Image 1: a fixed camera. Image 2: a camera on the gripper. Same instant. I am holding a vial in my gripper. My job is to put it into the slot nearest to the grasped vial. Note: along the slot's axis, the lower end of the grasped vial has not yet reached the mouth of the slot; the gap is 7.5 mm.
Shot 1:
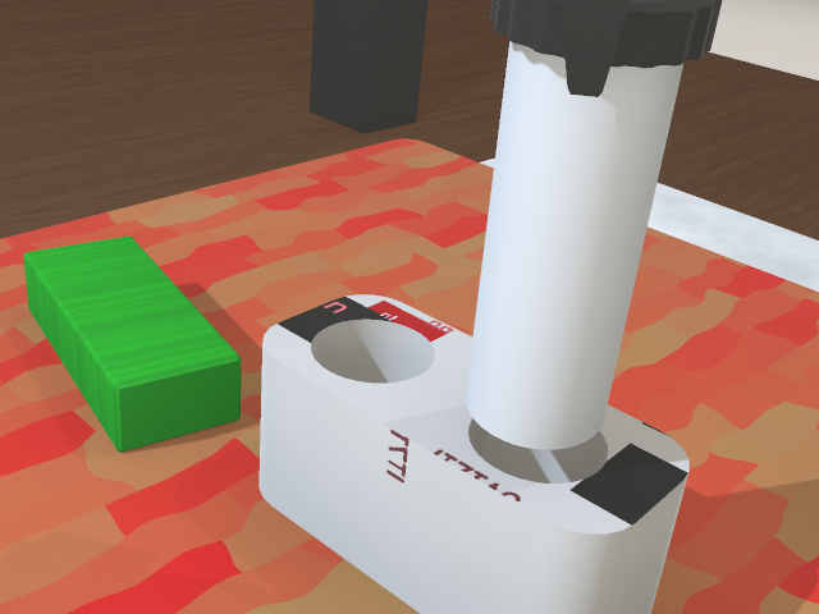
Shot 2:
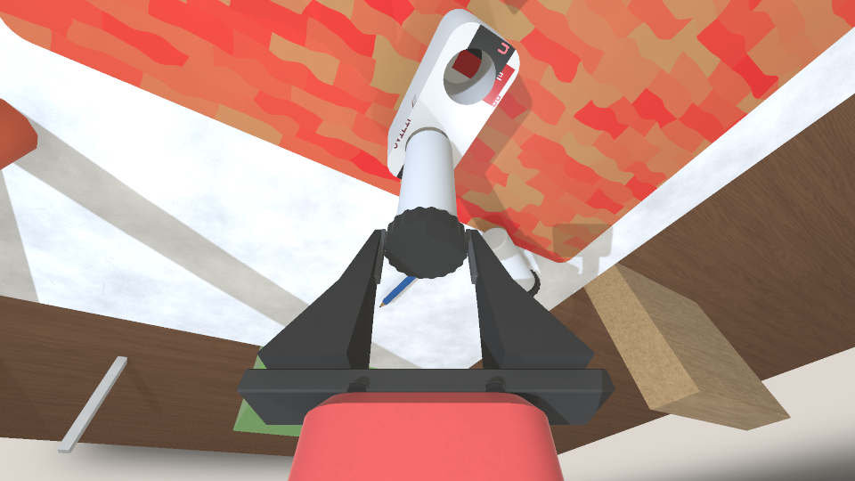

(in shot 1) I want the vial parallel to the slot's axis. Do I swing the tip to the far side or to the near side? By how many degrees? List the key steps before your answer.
Tip at [534, 406]
50 mm back along its center line: [572, 186]
If it were straight, that would be at [574, 176]
The difference has a component of 9.0 px to the near side
At about 1.88 px/mm, that's 9.0 / 1.88 = 4.8 mm
Its back end leans asin(4.8 / 50) = 6° that way, so its tip points to the far side
=> 6° to the near side
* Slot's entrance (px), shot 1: [538, 439]
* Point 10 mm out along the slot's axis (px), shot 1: [545, 398]
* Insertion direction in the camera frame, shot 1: [-0.09, 0.89, 0.45]
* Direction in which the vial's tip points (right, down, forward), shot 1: [-0.07, 0.84, 0.54]
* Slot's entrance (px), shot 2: [428, 148]
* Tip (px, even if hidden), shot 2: [429, 151]
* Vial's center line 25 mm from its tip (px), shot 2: [428, 173]
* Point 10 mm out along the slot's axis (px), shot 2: [429, 156]
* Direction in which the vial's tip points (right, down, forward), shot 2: [0.02, -0.69, 0.73]
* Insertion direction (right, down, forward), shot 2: [-0.07, -0.68, 0.73]
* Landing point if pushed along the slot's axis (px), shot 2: [428, 146]
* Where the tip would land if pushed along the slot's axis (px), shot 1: [528, 437]
